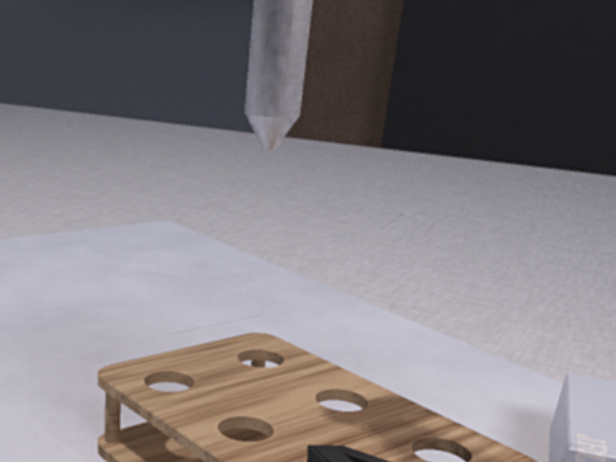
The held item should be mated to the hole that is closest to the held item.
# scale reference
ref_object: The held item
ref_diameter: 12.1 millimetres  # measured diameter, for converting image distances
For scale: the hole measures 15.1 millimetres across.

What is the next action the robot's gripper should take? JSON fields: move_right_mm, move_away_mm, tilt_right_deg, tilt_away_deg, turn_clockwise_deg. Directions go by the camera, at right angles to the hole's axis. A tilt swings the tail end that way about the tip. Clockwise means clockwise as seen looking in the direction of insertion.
{"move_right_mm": 0.8, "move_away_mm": 0.6, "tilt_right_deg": 0, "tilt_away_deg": 0, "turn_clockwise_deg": 0}
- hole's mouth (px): (245, 428)
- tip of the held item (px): (268, 148)
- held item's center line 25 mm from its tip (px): (280, 23)
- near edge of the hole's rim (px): (244, 441)
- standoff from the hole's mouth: 7.2 cm
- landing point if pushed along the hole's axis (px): (242, 429)
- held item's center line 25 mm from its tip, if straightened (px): (280, 23)
